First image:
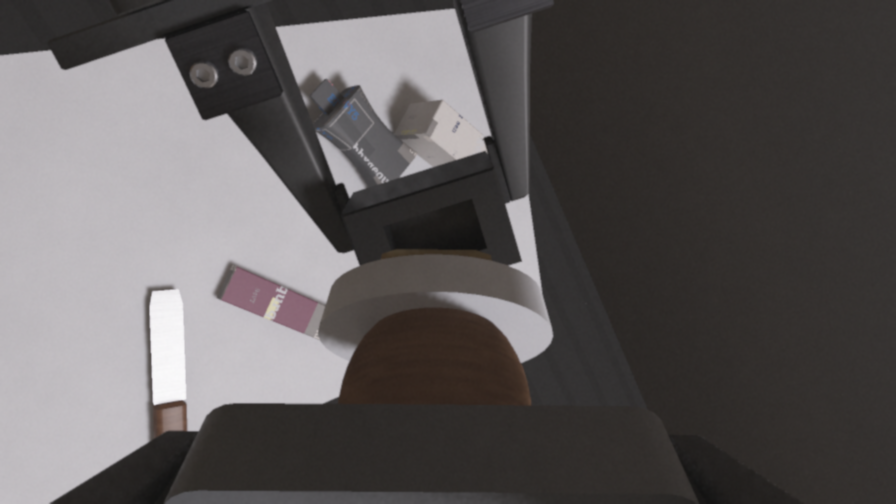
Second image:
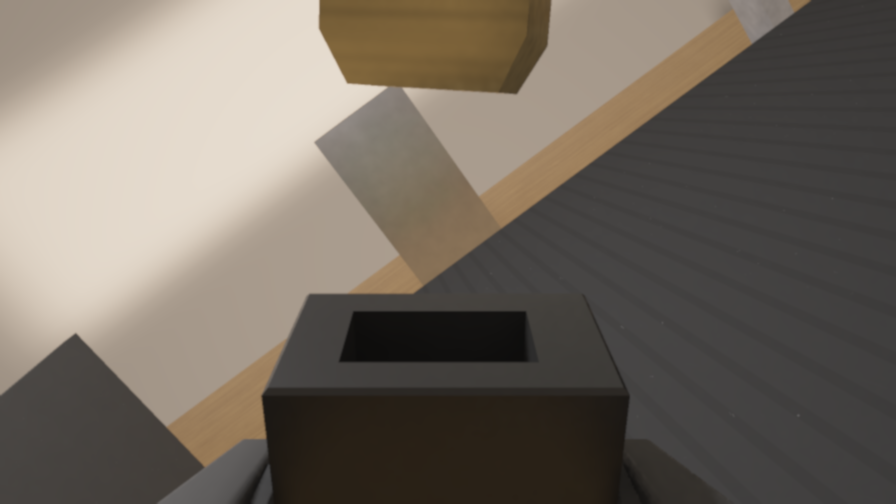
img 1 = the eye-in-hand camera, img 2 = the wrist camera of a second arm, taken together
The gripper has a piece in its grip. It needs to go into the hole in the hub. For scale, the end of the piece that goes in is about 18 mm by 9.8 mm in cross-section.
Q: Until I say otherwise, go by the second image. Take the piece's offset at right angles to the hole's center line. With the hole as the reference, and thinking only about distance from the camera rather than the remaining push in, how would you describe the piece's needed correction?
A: Further from the camera

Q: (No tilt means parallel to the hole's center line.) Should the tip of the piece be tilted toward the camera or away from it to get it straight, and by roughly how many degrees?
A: Away from the camera, 8°

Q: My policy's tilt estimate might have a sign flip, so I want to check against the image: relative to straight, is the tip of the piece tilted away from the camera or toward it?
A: The tip is tilted toward the camera.

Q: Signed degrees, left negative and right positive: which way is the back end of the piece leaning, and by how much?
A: +3°

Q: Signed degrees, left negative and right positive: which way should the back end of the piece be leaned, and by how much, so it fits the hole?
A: -3°

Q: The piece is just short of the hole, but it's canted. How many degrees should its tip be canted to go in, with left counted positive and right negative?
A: -3°
